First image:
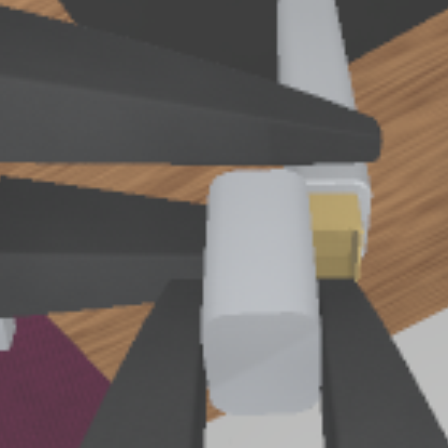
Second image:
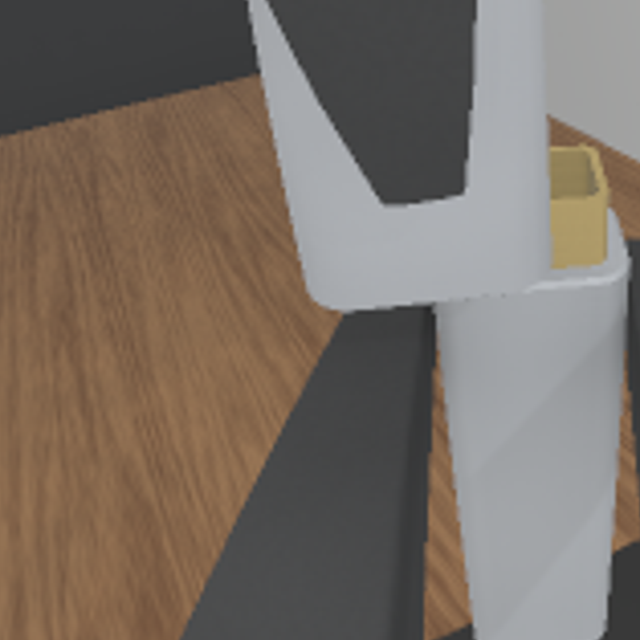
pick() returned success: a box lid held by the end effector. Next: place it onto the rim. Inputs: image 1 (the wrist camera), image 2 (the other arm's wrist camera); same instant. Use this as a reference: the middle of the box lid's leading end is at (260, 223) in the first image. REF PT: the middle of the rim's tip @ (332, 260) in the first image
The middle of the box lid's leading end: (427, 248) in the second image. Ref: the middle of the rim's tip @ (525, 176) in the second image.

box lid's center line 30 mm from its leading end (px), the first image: (262, 352)
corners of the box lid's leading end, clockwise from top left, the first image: (206, 171), (307, 167), (308, 269), (217, 273)
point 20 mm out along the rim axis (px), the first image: (340, 340)
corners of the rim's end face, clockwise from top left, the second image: (445, 155), (595, 144), (611, 198), (448, 210)
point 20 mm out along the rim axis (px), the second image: (521, 16)
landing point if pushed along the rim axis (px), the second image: (428, 261)
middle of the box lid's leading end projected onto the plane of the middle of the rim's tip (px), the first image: (260, 216)

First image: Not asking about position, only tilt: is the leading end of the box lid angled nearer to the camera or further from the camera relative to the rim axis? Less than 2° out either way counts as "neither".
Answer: neither

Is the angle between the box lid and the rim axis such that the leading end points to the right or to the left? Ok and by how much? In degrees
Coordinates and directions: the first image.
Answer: 0°

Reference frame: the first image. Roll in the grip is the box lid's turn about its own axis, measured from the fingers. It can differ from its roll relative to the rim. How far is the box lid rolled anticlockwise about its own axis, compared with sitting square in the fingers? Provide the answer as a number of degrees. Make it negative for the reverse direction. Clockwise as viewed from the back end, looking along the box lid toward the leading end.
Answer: 2

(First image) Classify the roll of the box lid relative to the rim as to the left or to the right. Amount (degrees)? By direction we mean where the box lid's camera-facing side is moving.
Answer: left, 2°

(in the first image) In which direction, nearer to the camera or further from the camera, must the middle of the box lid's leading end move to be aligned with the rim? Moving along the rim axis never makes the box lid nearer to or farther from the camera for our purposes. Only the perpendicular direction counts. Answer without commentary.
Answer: further

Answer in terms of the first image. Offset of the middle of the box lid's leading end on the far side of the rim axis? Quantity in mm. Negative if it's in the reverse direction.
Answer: -12.2

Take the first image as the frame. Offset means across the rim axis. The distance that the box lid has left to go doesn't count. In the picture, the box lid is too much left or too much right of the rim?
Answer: Too much left

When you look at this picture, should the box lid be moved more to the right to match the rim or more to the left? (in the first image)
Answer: right

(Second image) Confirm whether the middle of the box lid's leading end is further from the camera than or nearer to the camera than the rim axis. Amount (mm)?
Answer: nearer, 14.1 mm

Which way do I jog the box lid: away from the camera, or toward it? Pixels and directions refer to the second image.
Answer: away
